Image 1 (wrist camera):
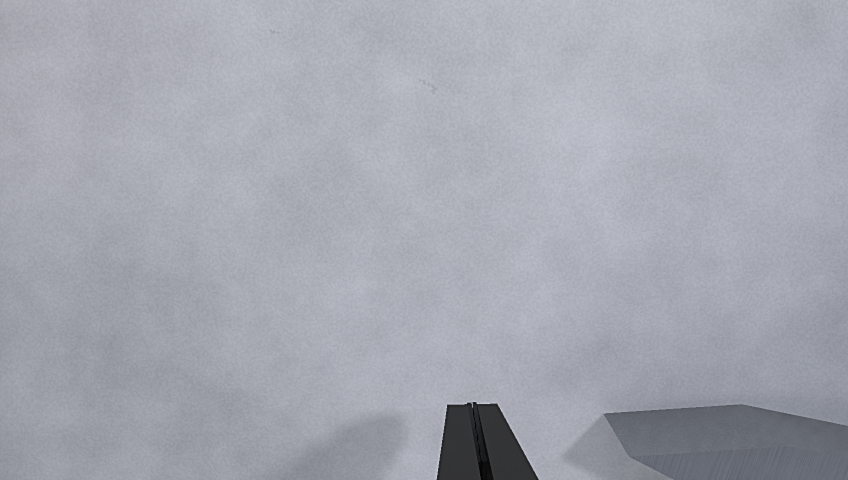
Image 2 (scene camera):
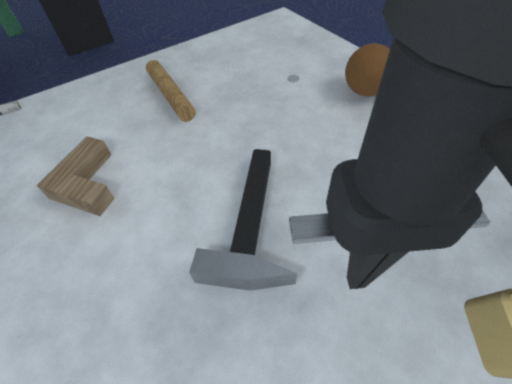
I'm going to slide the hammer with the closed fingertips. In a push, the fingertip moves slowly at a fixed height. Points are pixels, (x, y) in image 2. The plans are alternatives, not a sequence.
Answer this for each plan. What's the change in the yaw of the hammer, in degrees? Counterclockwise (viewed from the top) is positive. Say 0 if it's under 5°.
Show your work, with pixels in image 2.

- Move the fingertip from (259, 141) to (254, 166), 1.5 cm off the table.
Center of mass: (236, 263)
Looking along the push, its line passes 0.1 cm right of the center of mass.
That leaves almost no lever to turn it.
Answer: 0

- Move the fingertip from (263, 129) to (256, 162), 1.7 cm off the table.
Center of mass: (236, 263)
Looking along the push, its line passes 0.1 cm right of the center of mass.
That leaves almost no lever to turn it.
Answer: 0
